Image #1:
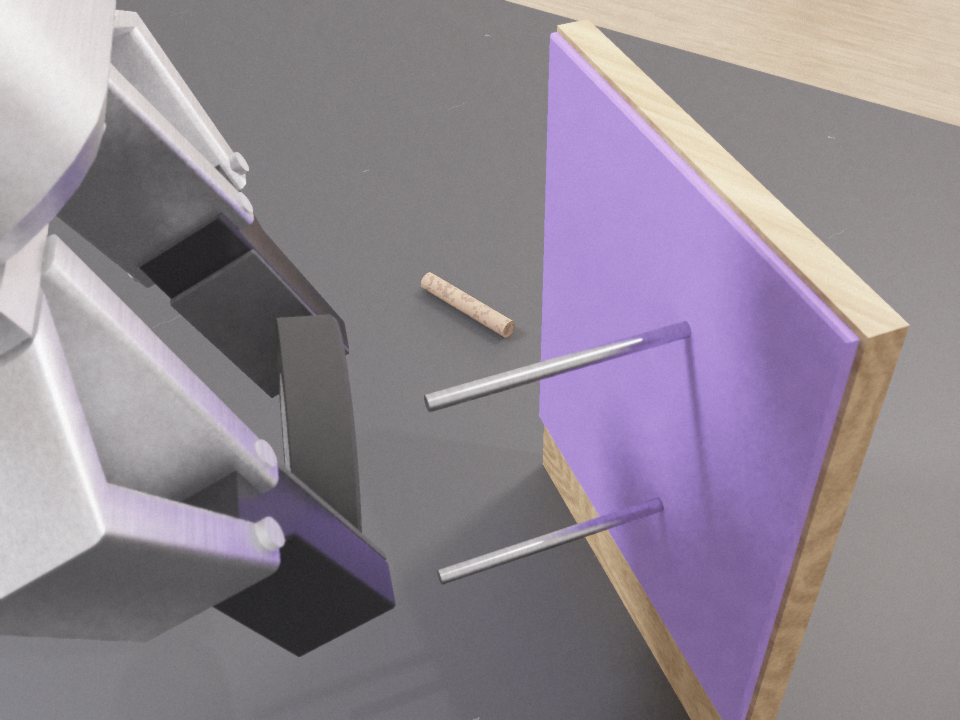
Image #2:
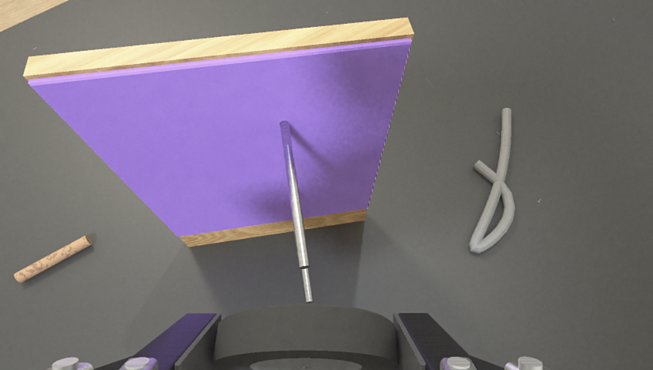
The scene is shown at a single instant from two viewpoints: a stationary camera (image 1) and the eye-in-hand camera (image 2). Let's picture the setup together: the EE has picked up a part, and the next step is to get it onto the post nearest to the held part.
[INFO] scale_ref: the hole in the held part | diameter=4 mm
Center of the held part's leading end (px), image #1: [345, 452]
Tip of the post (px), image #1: [427, 403]
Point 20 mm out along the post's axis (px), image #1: [326, 432]
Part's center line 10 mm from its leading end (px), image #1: [293, 457]
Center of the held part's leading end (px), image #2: [307, 328]
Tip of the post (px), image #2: [304, 267]
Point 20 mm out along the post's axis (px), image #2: [314, 334]
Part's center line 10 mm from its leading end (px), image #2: [306, 363]
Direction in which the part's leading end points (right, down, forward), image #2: [0.00, -0.83, 0.56]
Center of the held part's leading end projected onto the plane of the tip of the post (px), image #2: [300, 275]
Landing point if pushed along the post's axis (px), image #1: [426, 428]
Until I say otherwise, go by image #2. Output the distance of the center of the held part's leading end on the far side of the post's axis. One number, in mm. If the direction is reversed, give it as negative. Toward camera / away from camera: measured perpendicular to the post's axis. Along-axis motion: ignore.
+8.9
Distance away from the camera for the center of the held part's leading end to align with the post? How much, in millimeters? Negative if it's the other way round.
-8.9
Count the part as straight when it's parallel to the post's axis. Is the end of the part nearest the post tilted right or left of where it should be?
right
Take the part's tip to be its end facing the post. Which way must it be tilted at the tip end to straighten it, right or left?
left
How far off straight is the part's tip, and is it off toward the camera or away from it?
6°, away from the camera
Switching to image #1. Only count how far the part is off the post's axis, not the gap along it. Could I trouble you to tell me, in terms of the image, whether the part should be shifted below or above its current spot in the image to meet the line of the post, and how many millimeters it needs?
Above, 4.7 mm
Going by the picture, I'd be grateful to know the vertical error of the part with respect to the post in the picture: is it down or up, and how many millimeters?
Down, 4.7 mm
